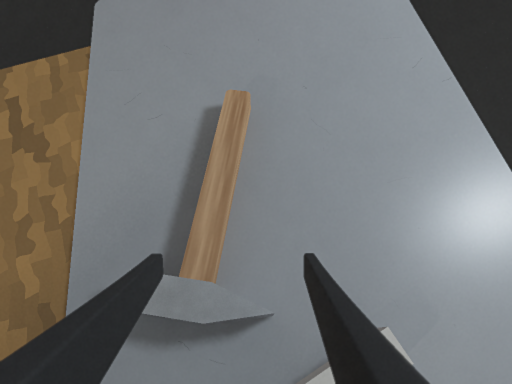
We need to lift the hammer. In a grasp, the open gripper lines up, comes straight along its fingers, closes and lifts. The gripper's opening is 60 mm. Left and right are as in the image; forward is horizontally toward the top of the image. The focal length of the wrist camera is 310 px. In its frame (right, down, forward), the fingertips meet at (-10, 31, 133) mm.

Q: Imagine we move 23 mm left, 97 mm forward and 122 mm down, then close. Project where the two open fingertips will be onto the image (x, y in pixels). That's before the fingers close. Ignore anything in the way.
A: (187, 187) and (253, 187)

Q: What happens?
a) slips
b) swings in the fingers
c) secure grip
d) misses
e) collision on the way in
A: b

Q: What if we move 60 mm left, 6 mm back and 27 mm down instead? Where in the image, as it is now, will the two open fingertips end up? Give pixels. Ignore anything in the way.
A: (55, 288) and (175, 288)

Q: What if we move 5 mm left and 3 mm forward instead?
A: (151, 256) and (290, 256)

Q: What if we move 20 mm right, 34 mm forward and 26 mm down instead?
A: (219, 212) and (328, 212)

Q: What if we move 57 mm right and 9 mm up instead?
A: (300, 259) and (450, 259)
